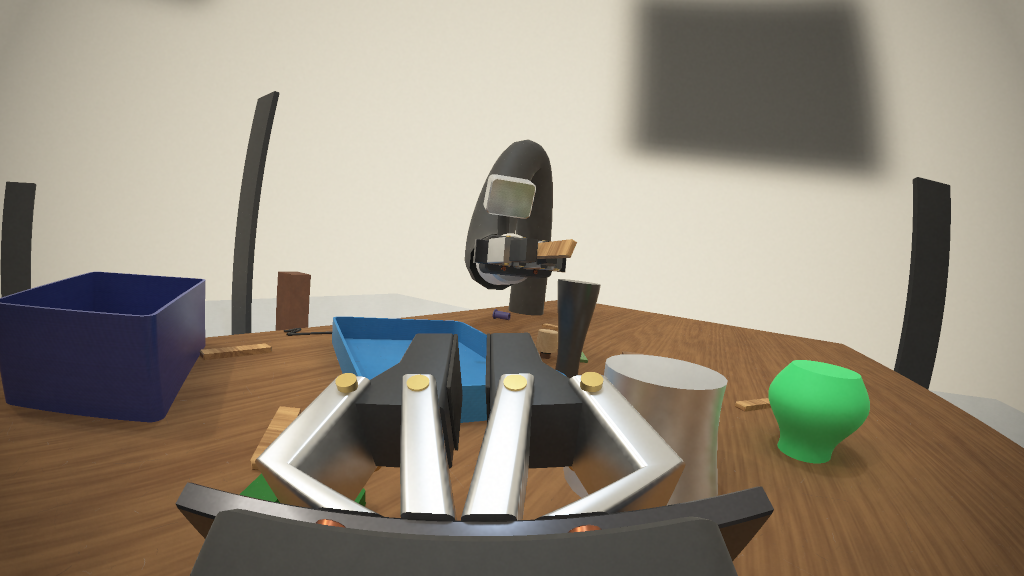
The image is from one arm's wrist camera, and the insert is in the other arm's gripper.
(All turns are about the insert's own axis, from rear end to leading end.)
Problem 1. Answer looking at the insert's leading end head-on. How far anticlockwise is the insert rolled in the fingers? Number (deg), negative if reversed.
-20

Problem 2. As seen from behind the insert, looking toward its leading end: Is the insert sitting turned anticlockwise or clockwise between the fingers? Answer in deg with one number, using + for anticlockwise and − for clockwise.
20

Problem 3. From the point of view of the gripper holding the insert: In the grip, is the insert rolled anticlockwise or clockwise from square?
anticlockwise

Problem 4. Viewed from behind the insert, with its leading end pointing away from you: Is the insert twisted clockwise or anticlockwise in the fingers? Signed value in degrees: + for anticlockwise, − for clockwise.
20
